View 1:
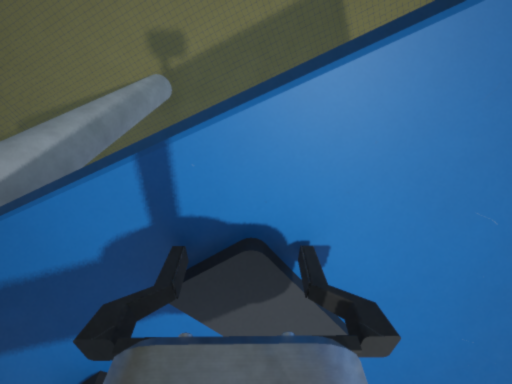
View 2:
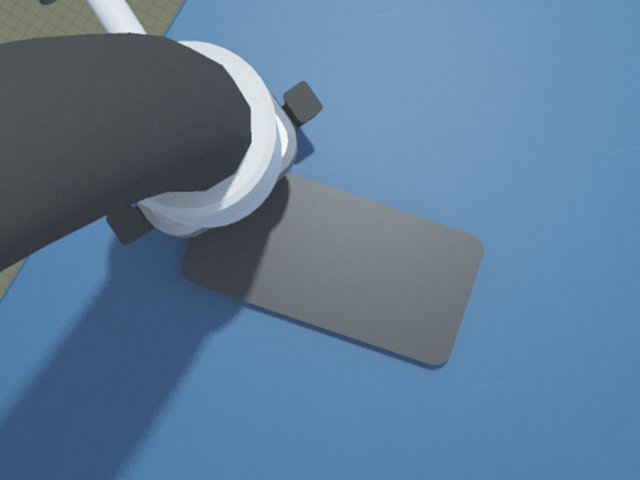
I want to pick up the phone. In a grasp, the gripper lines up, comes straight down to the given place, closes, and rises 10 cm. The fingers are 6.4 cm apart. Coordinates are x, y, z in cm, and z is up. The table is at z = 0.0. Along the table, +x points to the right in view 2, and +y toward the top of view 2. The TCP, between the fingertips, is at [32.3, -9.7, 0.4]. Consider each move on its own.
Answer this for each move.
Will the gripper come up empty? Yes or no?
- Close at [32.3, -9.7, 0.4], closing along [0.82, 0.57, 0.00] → Yes
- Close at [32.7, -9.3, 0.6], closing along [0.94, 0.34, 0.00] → Yes
